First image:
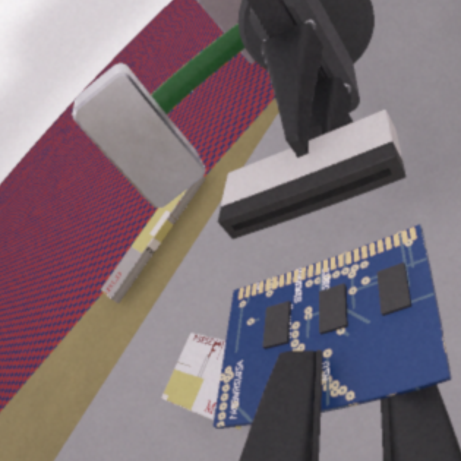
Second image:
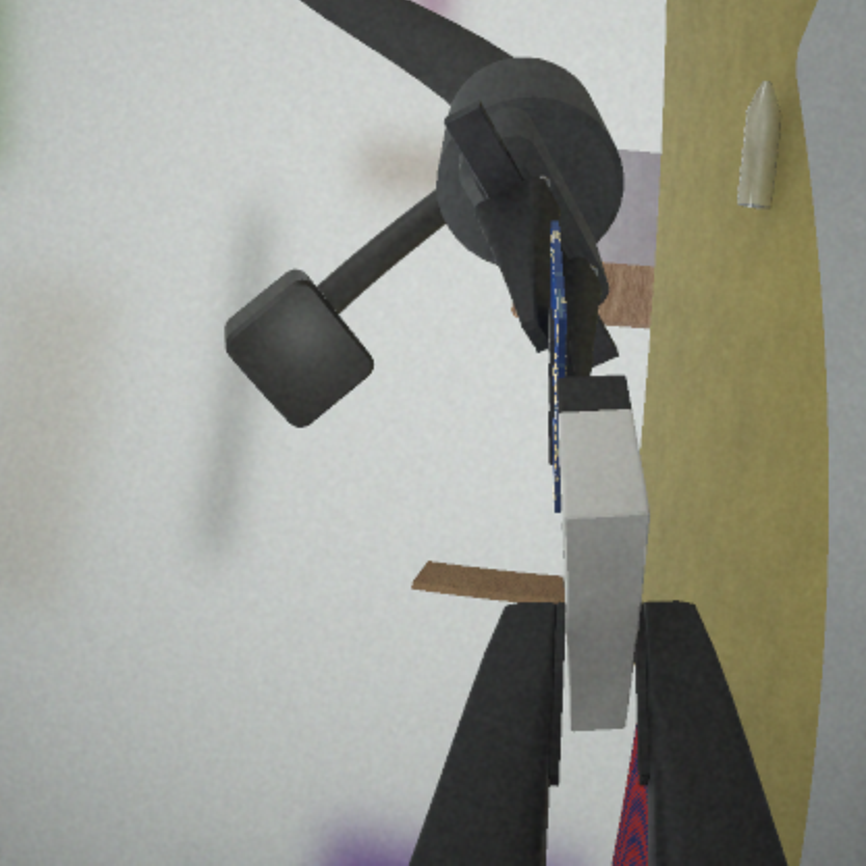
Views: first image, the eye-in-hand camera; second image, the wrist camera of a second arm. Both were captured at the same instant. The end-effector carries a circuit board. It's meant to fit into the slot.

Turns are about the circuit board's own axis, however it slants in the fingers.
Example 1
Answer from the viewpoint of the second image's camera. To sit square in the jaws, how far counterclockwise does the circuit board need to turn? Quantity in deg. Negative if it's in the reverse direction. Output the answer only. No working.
26

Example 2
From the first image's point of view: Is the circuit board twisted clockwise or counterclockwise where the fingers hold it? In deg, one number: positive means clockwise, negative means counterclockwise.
-26

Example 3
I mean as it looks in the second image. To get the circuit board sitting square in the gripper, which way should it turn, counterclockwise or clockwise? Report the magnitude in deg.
26° counterclockwise

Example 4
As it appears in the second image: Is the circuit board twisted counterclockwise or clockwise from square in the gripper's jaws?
Clockwise

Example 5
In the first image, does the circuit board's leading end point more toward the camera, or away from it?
Away
